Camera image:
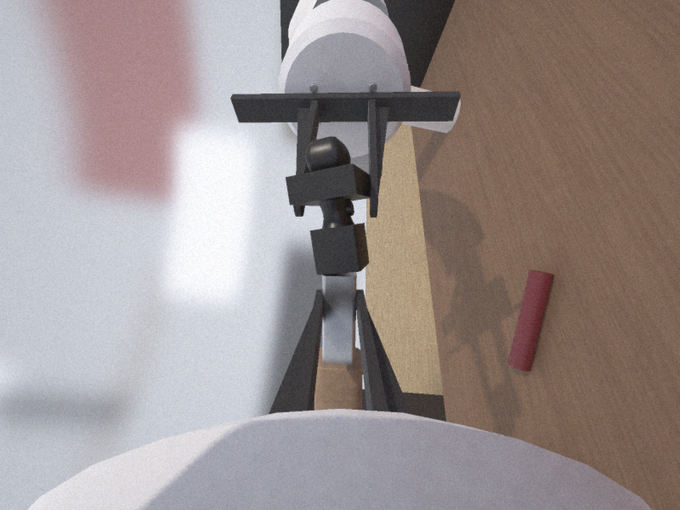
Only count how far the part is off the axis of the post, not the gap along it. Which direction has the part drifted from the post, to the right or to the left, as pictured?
It has drifted to the right.

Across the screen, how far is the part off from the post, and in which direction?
1.6 mm to the right

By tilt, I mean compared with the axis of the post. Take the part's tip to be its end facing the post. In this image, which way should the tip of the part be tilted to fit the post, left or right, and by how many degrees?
Left, 8 degrees
